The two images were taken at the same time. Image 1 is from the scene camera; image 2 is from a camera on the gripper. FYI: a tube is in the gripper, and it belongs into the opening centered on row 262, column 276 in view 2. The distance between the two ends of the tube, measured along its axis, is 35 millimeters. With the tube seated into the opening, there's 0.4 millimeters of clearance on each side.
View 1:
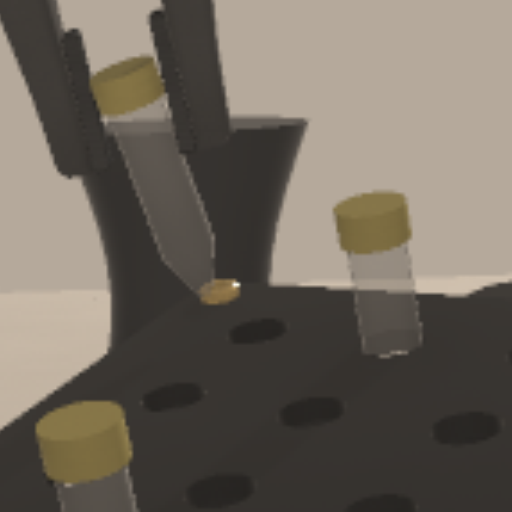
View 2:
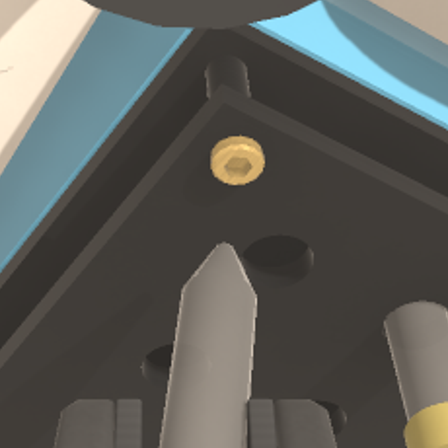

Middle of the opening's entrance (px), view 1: [257, 331]
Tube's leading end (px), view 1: [205, 293]
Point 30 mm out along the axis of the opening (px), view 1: [219, 131]
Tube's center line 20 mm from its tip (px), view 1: [158, 169]
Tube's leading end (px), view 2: [224, 249]
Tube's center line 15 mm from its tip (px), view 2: [212, 357]
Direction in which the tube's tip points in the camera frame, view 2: [0.12, -0.53, 0.84]
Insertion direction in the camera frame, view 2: [-0.04, -0.54, 0.84]
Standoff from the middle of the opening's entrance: 4.4 mm
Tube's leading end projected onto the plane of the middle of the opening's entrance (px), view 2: [221, 221]
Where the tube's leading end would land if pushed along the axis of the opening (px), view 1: [210, 321]
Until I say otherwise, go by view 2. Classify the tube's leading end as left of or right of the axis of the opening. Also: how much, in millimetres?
5.8 mm left
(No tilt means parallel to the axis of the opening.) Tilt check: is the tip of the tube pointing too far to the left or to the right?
right
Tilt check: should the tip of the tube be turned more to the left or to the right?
left
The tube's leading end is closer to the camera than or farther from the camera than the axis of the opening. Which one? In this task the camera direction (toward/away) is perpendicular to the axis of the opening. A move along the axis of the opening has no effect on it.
Closer
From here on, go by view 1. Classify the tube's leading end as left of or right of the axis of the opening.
Left
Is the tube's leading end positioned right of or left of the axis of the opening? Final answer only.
Left
